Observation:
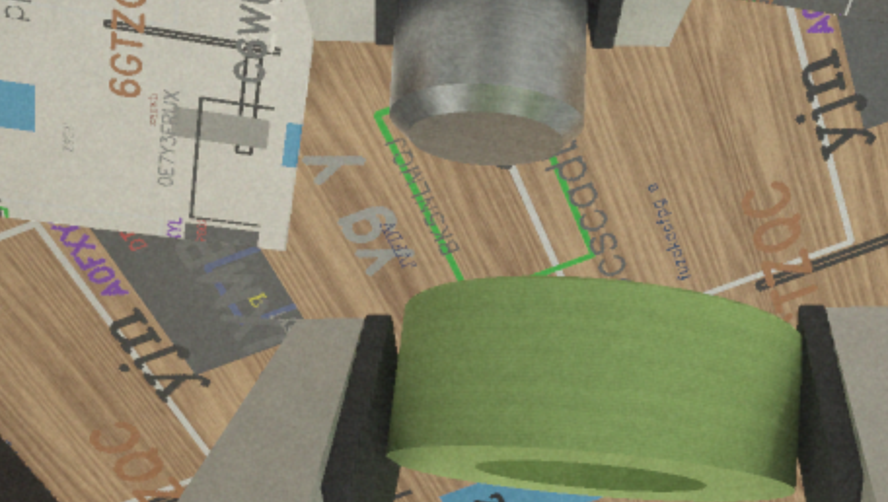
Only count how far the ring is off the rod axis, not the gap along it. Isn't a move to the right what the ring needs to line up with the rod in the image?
No
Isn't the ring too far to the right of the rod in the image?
Yes
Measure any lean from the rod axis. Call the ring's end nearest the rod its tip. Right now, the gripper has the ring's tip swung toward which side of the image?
Right
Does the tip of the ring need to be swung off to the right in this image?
No.
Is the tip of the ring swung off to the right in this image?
Yes.
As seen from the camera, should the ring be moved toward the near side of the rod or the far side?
far
